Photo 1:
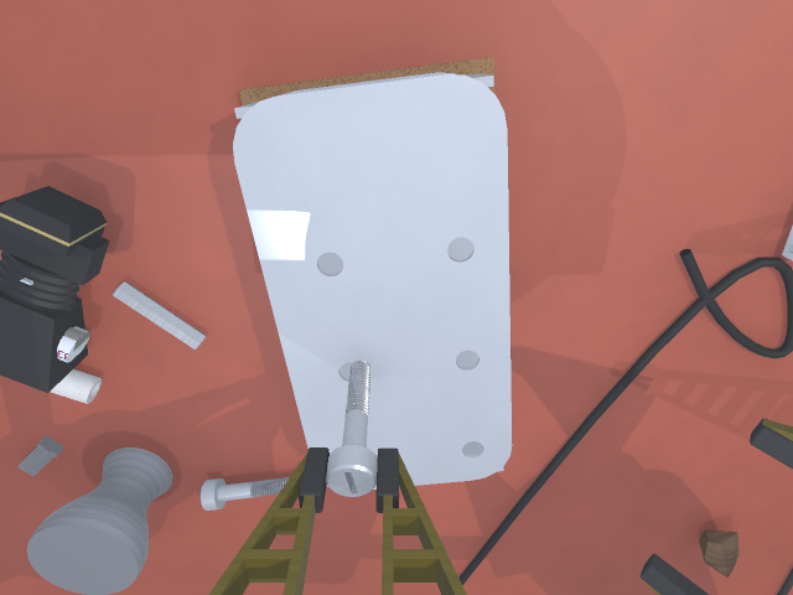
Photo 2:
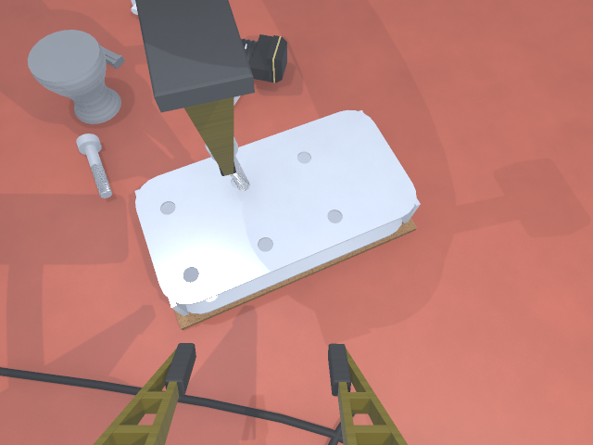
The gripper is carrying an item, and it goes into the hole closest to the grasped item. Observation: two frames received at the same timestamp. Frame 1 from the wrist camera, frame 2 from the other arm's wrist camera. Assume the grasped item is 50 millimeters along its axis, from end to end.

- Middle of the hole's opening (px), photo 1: (350, 372)
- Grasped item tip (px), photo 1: (360, 367)
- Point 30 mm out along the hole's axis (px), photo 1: (343, 424)
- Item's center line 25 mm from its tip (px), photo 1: (356, 417)
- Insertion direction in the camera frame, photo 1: [-0.01, -0.44, 0.90]
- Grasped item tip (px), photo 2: (243, 185)
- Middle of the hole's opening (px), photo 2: (238, 181)
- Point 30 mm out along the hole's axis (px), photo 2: (231, 155)
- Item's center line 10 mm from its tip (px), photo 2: (239, 178)
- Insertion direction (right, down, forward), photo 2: [-0.02, 0.39, 0.92]
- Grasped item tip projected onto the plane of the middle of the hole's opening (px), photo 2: (243, 186)
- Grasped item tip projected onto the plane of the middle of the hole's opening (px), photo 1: (360, 366)

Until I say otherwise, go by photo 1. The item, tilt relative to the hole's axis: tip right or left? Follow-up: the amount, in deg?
1° left

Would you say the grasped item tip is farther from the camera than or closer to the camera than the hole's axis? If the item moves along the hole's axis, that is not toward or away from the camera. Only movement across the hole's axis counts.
Closer

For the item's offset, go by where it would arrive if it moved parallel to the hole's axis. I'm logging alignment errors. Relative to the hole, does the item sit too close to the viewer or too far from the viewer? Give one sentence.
It sits too close to the viewer.

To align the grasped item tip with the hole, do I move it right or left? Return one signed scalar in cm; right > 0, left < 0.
-0.4

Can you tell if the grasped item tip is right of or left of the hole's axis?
Right

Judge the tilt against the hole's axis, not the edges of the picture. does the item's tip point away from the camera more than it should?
no

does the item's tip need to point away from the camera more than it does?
yes

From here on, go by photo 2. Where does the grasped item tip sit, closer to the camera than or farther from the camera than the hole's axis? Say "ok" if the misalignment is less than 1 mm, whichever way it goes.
Closer

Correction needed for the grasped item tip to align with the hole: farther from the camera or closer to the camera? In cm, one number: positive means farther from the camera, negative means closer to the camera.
0.4
